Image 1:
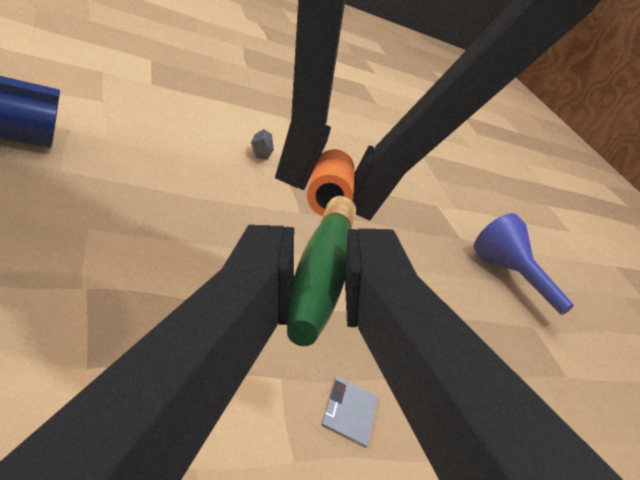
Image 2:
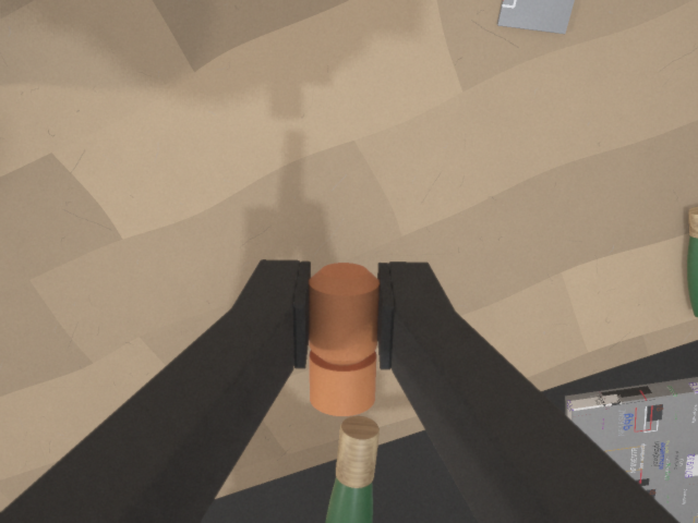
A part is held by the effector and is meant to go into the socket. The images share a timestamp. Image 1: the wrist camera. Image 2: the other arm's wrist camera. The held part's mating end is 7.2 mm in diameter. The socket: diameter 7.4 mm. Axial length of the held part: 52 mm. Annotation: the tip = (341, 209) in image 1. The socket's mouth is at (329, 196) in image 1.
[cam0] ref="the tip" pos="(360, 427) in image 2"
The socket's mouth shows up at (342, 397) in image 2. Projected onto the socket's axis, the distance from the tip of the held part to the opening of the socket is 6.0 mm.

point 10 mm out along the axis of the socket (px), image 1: (327, 211)
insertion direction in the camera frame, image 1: [0.08, -0.43, 0.90]
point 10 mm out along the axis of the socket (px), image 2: (341, 444)
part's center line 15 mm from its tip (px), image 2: (352, 492)
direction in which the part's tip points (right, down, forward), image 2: [0.09, -0.93, -0.37]
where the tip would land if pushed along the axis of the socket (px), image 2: (360, 398)
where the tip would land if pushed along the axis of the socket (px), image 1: (342, 200)

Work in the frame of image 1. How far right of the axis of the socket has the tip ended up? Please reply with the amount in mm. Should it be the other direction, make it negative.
+3.3

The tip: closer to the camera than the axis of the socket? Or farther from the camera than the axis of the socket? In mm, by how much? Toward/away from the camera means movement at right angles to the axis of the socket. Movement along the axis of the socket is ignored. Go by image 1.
0.6 mm farther

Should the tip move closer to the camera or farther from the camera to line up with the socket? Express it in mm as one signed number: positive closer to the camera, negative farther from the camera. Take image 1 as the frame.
+0.6

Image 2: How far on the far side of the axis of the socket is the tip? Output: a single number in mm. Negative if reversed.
-0.4

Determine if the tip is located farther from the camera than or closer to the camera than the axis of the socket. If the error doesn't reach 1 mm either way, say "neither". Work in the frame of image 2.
neither
